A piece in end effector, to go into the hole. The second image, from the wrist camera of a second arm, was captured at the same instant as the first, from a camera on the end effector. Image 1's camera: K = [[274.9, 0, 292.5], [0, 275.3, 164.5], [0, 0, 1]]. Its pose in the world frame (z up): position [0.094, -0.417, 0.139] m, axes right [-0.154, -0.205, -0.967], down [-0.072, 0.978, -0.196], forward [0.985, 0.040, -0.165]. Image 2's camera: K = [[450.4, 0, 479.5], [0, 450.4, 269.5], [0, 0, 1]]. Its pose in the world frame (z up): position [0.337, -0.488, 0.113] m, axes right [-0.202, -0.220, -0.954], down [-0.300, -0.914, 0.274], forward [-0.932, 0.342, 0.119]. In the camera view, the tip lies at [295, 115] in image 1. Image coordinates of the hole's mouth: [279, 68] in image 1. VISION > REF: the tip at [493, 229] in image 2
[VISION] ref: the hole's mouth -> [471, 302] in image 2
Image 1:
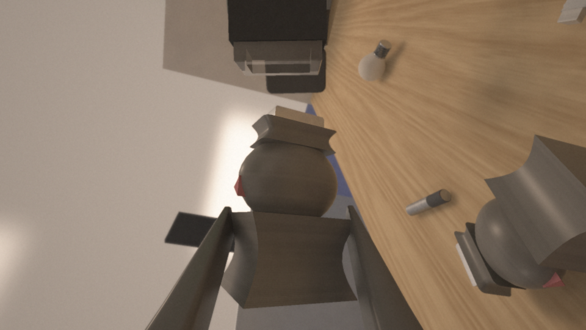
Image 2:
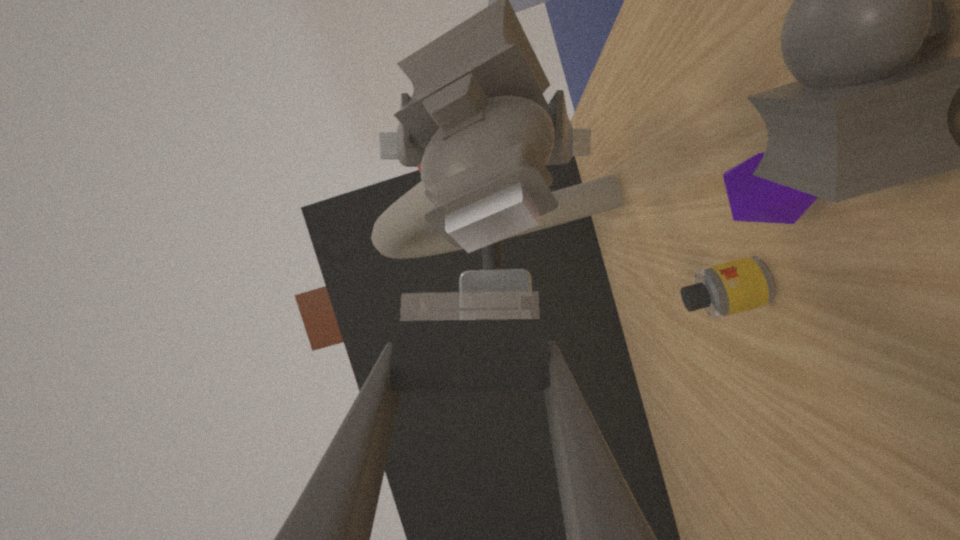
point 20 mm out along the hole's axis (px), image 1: [280, 115]
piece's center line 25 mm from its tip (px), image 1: [291, 168]
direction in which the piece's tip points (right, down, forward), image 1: [0.07, -0.98, 0.21]
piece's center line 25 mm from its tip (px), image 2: [486, 167]
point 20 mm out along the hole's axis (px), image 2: [471, 236]
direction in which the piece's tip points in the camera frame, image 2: [0.07, 0.82, -0.57]
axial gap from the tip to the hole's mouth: 19.7 mm
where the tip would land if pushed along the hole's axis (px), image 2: [494, 296]
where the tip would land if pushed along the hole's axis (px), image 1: [294, 72]

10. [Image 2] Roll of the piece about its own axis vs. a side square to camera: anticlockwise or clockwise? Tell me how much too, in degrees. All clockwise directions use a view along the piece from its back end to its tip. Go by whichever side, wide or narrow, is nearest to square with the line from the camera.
24 degrees clockwise

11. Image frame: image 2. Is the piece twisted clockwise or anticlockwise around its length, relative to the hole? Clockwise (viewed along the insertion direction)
clockwise

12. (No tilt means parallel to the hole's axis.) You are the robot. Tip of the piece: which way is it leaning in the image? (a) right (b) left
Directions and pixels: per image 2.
a

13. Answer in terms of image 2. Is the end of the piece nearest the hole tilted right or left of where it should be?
right

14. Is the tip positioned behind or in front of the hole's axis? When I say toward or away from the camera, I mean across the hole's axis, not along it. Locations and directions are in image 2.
in front

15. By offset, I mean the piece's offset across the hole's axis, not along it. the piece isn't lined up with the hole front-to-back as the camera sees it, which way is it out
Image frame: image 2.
forward, toward the camera

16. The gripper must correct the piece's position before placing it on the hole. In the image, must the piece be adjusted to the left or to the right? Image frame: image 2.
To the left

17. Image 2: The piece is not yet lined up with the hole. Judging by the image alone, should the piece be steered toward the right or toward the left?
Toward the left

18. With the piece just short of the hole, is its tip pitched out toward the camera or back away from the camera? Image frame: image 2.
Out toward the camera

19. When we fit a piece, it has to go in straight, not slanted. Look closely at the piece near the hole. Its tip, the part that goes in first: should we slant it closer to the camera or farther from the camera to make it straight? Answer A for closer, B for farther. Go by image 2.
B

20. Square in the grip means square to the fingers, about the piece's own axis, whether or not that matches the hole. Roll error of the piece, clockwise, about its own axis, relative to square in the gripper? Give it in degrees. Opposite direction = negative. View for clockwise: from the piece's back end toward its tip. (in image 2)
+28
